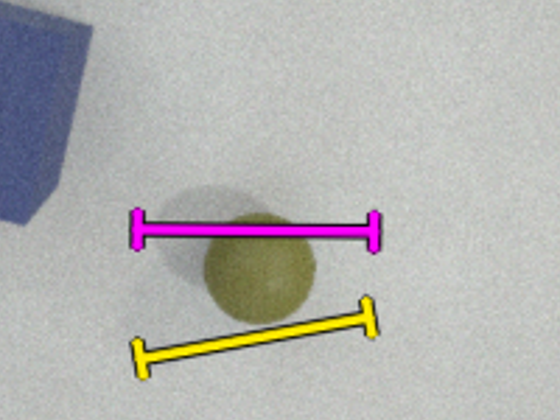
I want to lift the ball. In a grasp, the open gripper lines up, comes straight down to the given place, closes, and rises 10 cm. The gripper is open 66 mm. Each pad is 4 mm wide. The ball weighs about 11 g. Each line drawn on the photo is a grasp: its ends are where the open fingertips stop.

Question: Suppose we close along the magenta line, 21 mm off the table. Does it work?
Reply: No
